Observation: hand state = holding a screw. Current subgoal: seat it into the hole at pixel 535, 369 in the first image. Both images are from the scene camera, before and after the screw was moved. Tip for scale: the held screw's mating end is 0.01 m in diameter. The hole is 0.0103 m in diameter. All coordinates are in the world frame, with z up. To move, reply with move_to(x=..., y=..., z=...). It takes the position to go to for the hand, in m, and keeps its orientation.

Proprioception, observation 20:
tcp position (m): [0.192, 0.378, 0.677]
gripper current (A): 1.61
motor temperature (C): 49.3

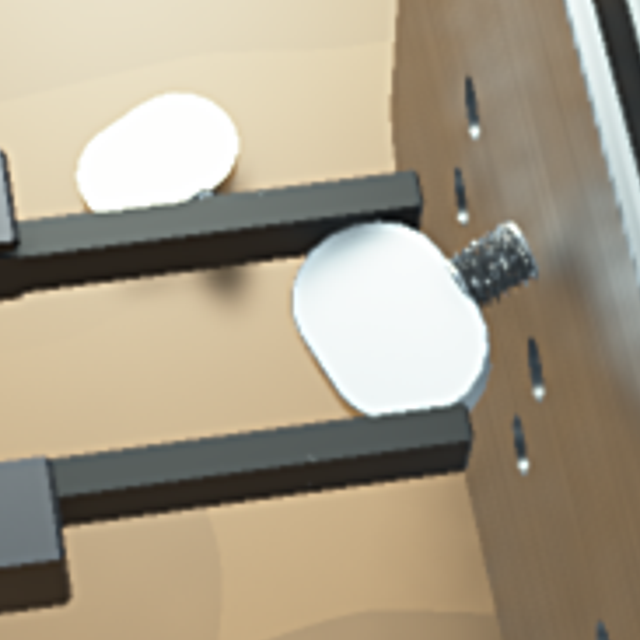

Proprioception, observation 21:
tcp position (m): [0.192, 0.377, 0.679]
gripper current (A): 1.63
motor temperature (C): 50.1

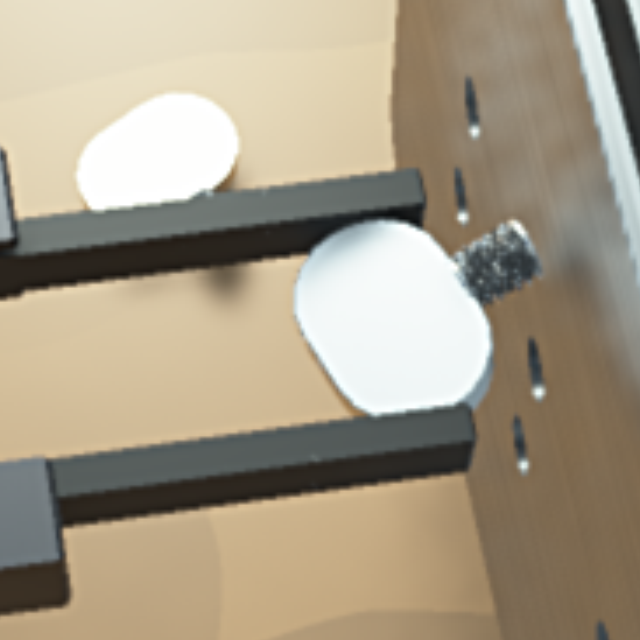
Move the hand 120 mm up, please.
move_to(x=0.192, y=0.377, z=0.799)
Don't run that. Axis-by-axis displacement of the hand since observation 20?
[0.000, -0.001, 0.002]
